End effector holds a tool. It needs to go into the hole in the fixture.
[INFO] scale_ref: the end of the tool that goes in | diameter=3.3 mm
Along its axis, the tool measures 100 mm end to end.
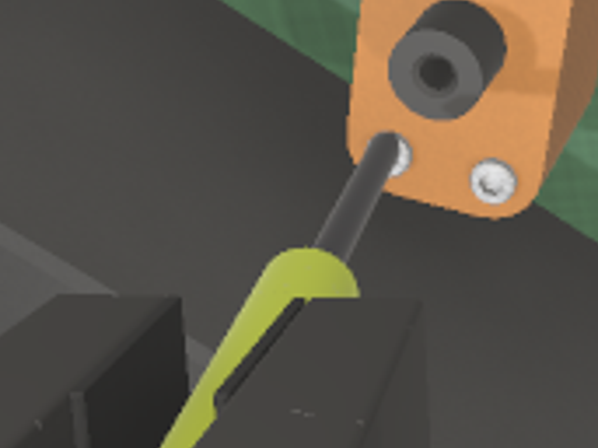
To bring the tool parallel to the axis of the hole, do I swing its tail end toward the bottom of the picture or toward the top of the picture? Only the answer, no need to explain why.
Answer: Down
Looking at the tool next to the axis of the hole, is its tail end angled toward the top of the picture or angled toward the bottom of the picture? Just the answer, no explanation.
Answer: Up
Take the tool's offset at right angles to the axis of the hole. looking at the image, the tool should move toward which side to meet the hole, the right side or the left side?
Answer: the right side
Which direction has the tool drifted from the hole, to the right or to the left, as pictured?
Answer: It has drifted to the left.
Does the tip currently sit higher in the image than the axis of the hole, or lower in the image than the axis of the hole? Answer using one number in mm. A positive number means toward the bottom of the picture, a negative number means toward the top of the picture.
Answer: 3.3
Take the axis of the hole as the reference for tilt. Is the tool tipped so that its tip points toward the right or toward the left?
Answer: Its tip points toward the left.
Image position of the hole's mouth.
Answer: (434, 76)
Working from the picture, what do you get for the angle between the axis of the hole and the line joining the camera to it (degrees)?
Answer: 28°
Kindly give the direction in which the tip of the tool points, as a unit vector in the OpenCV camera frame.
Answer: [0.00, -0.45, 0.89]
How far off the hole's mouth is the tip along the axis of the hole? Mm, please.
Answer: 8.3 mm
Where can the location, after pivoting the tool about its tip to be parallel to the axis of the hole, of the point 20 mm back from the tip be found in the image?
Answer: (330, 213)
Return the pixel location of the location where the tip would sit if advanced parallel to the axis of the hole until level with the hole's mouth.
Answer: (416, 102)
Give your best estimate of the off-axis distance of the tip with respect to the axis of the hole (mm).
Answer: 4.1 mm
